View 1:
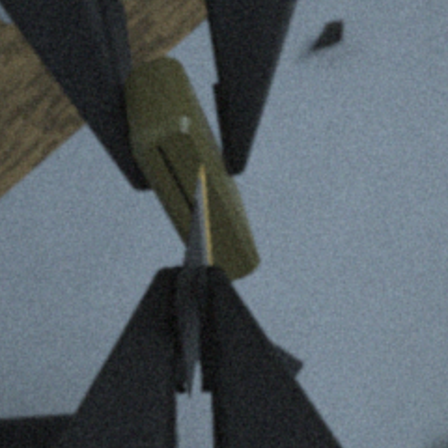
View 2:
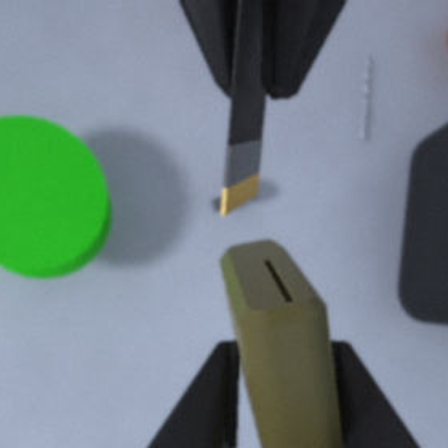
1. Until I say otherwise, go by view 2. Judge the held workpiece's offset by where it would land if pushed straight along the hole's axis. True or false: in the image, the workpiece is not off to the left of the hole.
False
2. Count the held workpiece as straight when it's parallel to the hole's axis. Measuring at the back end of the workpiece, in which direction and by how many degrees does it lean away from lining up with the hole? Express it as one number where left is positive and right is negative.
-16°
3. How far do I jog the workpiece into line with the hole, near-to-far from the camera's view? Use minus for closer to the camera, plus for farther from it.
+3.6 mm
